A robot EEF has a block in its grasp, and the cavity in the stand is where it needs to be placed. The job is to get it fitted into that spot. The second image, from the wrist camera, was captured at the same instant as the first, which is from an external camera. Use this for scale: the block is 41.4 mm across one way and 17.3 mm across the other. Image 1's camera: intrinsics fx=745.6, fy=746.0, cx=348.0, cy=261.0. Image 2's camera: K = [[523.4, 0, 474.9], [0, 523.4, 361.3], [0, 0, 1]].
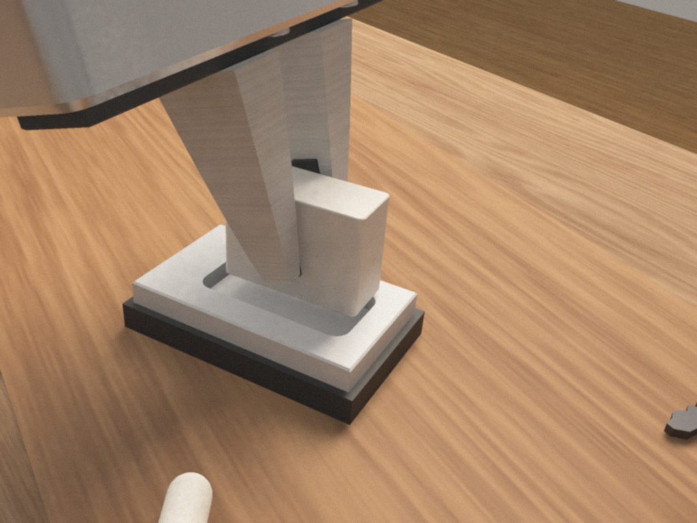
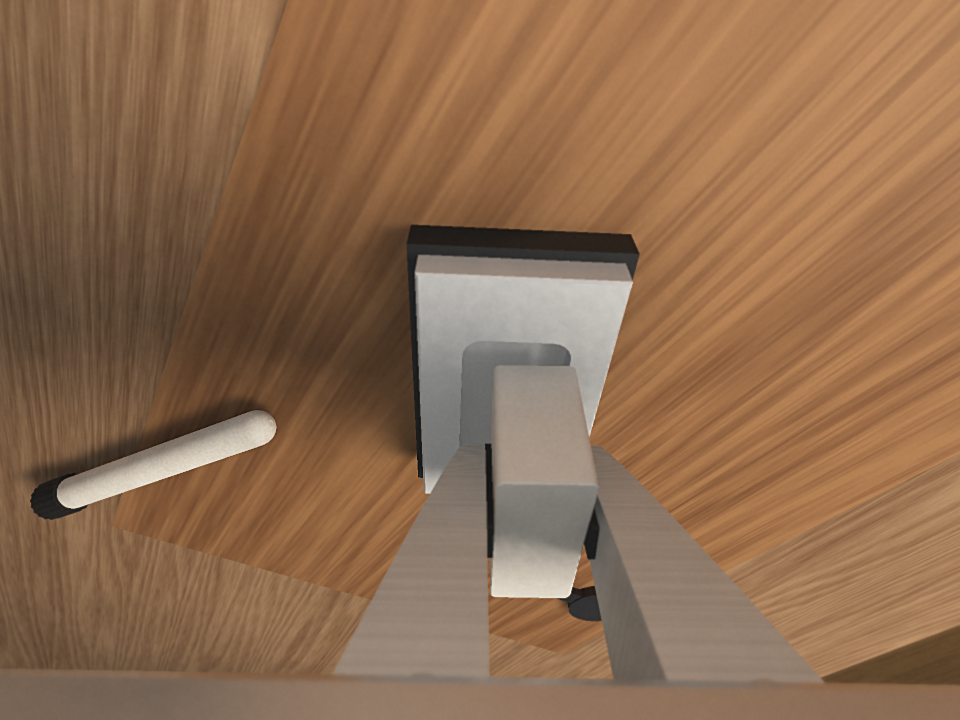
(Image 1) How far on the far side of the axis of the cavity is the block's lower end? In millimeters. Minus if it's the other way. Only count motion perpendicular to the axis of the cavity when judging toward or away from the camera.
3.0

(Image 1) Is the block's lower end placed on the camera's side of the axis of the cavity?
no

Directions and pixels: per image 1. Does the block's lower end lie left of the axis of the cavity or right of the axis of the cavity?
right

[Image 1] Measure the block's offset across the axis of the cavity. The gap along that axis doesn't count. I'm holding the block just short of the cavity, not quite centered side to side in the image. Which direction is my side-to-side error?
Rightward.

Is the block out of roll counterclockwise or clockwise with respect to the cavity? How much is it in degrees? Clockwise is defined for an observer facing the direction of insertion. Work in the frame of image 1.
counterclockwise, 2°

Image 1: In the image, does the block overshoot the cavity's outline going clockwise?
No.
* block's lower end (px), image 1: (302, 280)
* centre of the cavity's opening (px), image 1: (288, 290)
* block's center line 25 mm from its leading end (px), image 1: (305, 202)
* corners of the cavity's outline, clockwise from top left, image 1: (196, 283), (243, 248), (381, 298), (342, 340)
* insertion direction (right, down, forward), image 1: [-0.07, 0.85, 0.53]
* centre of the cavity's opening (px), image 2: (509, 420)
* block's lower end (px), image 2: (527, 431)
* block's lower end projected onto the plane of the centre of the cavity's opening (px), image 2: (527, 425)
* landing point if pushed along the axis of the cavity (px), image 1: (302, 285)
